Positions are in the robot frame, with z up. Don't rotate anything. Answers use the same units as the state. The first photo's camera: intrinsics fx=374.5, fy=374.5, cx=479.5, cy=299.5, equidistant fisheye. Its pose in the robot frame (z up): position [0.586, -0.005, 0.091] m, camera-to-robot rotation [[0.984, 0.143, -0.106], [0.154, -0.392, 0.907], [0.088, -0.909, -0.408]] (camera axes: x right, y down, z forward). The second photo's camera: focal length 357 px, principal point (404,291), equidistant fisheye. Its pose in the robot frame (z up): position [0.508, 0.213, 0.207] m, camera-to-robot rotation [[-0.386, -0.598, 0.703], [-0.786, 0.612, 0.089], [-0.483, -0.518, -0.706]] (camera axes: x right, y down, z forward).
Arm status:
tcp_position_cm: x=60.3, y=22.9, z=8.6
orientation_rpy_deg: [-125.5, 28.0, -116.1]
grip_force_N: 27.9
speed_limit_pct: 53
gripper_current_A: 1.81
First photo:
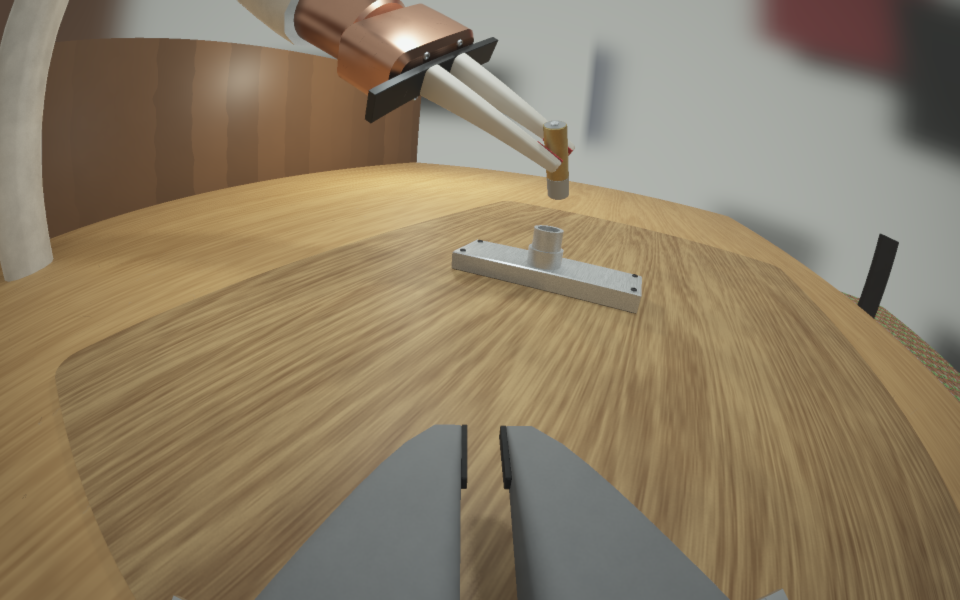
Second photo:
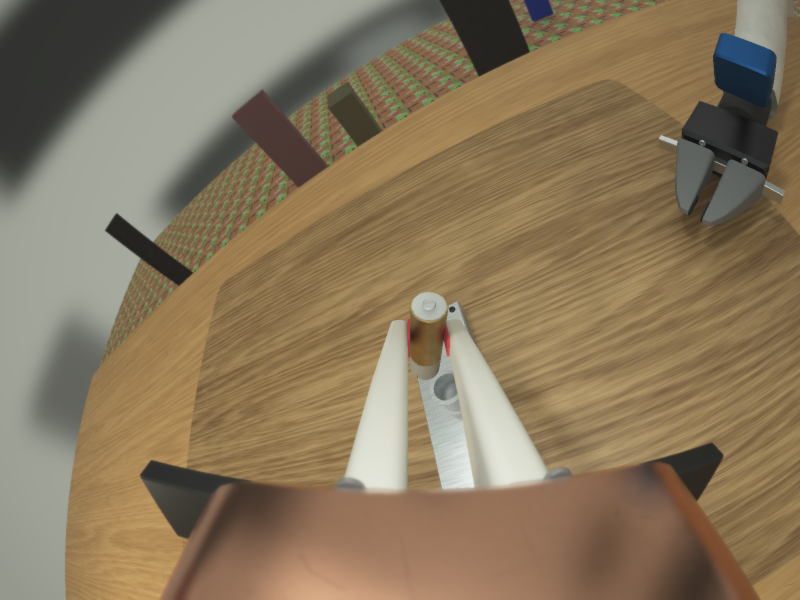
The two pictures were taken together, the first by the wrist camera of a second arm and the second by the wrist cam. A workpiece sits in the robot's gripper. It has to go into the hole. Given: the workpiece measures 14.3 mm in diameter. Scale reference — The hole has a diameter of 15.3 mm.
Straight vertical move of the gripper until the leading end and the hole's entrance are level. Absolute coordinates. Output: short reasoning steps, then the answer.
Now at x=60.3, y=22.9, z=8.6
Move by x=0.0, y=0.0, z=-2.4
x: 60.3 + 0.0 = 60.3
y: 22.9 + 0.0 = 22.9
z: 8.6 - 2.4 = 6.2
=> x=60.3, y=22.9, z=6.2
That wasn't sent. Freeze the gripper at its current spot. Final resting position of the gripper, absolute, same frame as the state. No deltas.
x=60.3, y=22.9, z=8.6
